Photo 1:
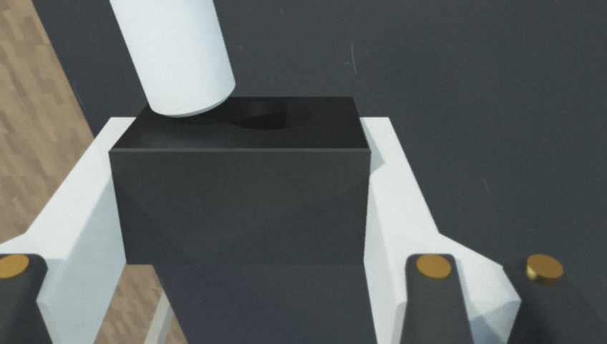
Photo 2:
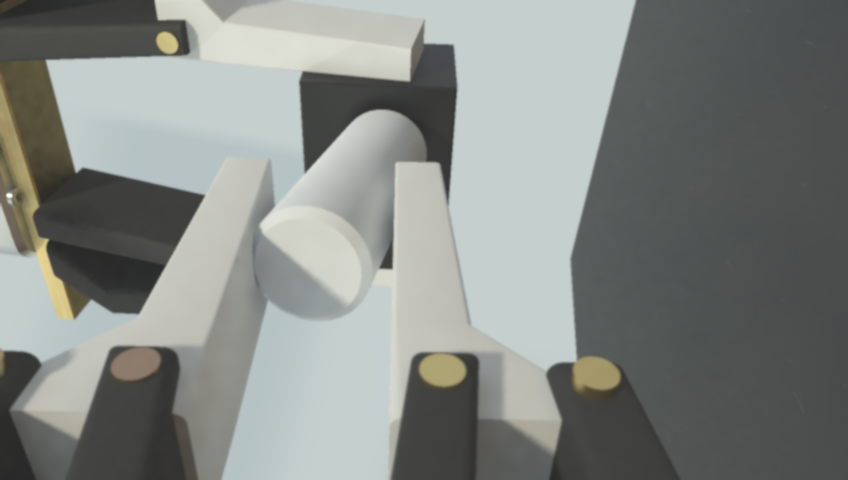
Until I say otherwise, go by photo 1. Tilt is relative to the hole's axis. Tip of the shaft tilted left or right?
Right
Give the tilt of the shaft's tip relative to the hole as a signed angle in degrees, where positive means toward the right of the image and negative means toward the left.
+12°
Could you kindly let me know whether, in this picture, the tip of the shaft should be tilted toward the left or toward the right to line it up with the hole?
The tip should be tilted toward the left.
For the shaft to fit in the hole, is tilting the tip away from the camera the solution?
No
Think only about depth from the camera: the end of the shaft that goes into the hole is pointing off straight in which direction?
Away from the camera
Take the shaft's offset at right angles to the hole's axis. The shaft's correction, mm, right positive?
15.1 mm
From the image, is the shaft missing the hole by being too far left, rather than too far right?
Yes
